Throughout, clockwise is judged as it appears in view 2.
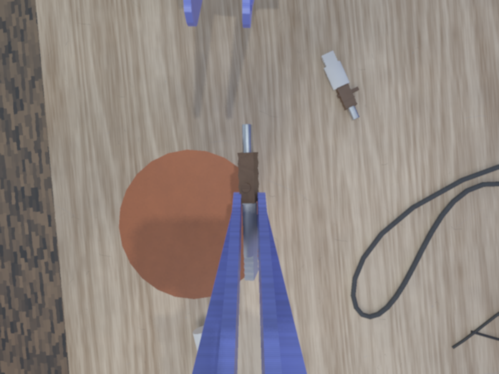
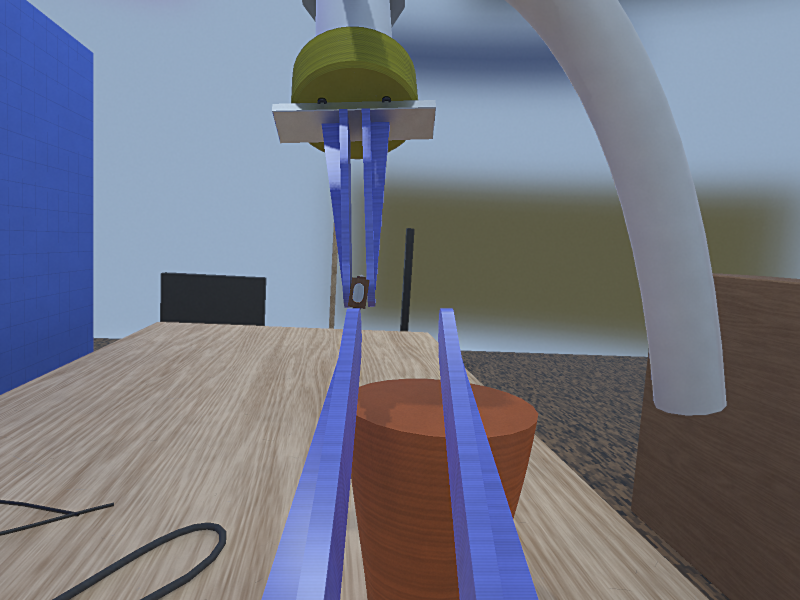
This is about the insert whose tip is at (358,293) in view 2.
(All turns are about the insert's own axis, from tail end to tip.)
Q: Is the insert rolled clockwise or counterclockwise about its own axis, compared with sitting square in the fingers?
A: Clockwise
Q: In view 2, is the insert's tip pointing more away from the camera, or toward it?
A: Toward
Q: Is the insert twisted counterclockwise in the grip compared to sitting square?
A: No
